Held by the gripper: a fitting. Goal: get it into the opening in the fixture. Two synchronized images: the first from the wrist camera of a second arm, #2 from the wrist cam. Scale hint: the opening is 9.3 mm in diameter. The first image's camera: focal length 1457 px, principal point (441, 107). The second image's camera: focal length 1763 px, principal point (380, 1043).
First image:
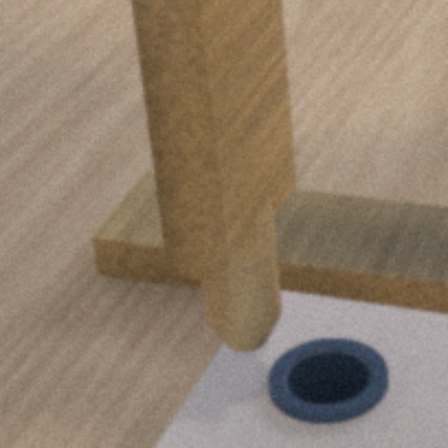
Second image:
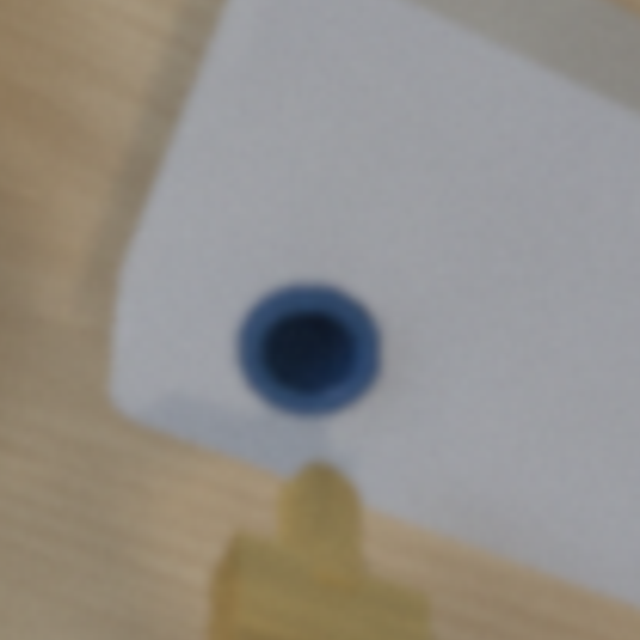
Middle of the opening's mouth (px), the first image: (328, 374)
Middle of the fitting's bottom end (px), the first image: (246, 339)
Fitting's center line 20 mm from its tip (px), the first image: (230, 184)
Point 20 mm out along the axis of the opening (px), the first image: (316, 226)
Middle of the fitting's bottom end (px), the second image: (319, 480)
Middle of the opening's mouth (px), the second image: (309, 356)
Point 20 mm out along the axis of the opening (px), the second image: (308, 500)
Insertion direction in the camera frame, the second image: [-0.02, -0.84, 0.54]
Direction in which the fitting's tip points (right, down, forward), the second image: [-0.03, -0.84, 0.54]
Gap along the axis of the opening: 6.8 mm
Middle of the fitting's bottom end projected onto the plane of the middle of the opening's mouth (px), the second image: (319, 433)
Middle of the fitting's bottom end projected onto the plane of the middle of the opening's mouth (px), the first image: (252, 388)
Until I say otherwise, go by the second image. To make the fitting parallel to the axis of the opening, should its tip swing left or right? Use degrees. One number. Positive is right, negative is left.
1
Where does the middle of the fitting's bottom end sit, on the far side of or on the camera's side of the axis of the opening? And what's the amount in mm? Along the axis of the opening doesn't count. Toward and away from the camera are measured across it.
8.6 mm to the far side
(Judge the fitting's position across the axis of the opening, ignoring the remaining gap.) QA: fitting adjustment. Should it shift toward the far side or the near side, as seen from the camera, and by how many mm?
Near side, 8.6 mm
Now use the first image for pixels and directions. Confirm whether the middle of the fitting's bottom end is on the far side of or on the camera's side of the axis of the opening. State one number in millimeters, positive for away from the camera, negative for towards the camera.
-0.9
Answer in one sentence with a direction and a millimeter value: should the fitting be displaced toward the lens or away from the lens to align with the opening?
It should be displaced 0.9 mm away from the lens.
